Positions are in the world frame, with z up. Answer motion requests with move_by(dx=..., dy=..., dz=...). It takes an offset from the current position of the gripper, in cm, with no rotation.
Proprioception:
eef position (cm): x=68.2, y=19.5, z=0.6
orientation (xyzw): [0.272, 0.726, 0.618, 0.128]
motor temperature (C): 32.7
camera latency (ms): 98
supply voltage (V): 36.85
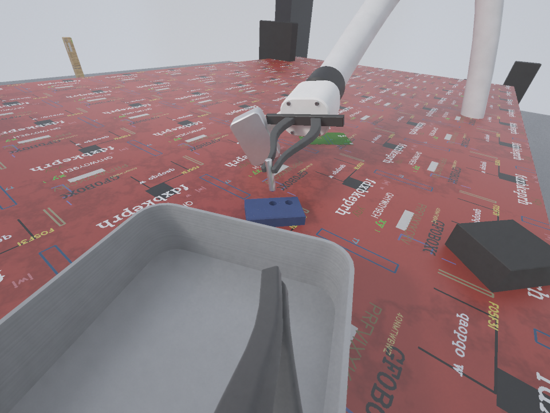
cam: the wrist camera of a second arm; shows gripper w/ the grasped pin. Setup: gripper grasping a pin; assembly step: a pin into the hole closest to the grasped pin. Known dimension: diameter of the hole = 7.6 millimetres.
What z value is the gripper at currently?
0.6 cm

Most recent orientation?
[0.272, 0.726, 0.618, 0.128]
